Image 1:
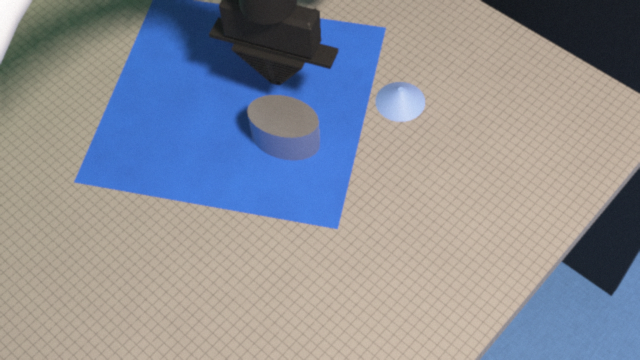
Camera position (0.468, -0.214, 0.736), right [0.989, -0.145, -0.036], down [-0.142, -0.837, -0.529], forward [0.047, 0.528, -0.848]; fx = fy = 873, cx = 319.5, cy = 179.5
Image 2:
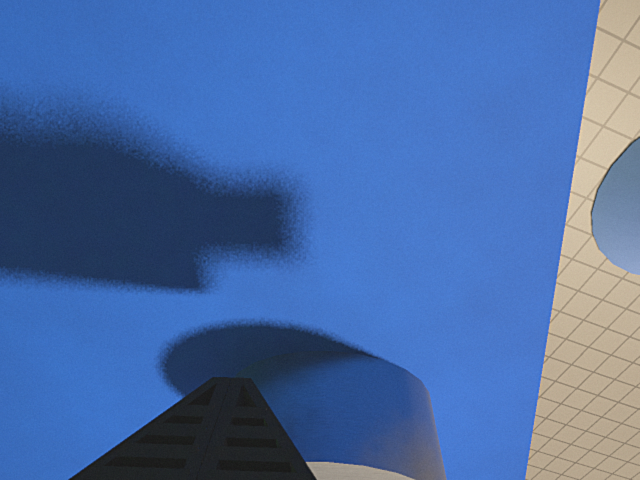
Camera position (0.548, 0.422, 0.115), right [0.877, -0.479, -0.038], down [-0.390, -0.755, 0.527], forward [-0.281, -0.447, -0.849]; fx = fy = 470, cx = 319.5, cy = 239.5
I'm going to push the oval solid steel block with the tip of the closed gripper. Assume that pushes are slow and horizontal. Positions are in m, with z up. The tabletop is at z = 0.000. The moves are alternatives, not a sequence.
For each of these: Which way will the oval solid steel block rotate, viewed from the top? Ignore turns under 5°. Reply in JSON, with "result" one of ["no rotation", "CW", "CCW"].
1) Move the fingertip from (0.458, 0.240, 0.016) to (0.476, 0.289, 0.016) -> {"result": "no rotation"}
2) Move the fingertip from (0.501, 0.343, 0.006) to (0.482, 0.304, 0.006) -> {"result": "no rotation"}
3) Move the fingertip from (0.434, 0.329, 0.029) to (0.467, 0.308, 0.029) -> {"result": "no rotation"}
